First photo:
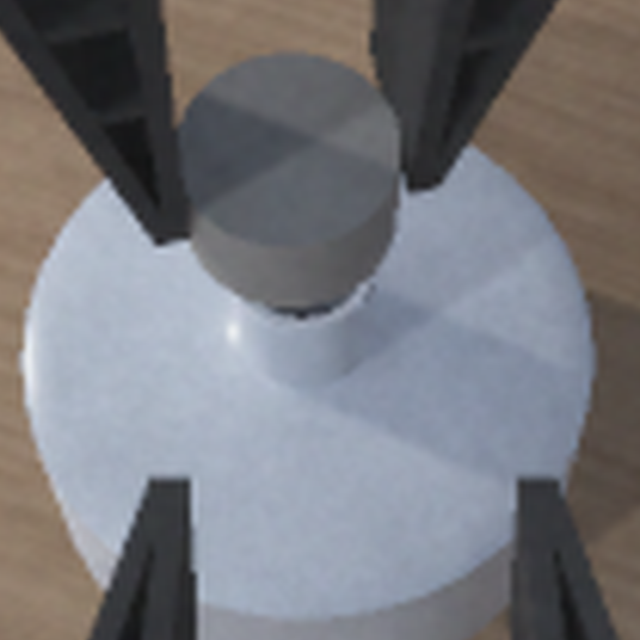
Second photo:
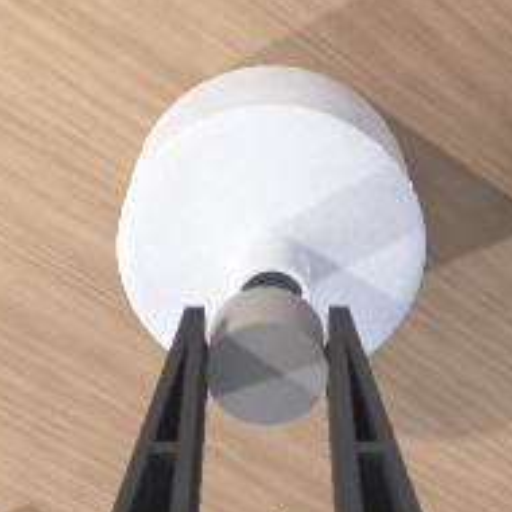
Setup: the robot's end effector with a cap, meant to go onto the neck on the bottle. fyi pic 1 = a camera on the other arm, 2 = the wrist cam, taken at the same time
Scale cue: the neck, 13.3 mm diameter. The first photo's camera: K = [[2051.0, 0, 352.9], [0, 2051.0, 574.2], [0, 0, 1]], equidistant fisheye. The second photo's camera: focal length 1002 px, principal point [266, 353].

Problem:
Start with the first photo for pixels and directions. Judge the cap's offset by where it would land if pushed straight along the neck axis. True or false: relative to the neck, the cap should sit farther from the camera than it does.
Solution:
True
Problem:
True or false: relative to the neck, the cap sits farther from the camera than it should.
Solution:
False
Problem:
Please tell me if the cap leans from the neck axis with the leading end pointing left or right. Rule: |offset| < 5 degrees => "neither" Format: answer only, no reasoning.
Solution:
neither
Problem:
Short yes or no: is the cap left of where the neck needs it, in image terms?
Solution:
Yes
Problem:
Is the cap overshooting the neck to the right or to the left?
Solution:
left
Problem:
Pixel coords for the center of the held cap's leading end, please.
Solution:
[291, 213]
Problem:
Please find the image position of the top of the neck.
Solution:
[302, 264]
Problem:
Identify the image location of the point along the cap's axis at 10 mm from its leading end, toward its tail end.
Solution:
[288, 154]
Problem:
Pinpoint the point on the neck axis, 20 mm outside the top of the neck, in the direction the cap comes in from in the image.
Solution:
[297, 150]
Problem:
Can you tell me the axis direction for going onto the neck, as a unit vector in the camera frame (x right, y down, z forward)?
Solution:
[0.00, 0.32, 0.95]
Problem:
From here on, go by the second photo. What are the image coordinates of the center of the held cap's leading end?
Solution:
[266, 337]
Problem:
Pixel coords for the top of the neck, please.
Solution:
[272, 300]
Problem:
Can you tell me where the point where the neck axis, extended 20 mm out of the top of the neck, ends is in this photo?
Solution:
[272, 363]
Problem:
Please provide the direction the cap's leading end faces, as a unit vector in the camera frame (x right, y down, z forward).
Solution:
[0.00, -0.52, 0.86]
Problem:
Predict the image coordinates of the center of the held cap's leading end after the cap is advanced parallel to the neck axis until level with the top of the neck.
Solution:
[266, 304]
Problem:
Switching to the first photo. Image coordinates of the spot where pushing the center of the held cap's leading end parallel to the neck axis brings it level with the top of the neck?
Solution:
[294, 272]
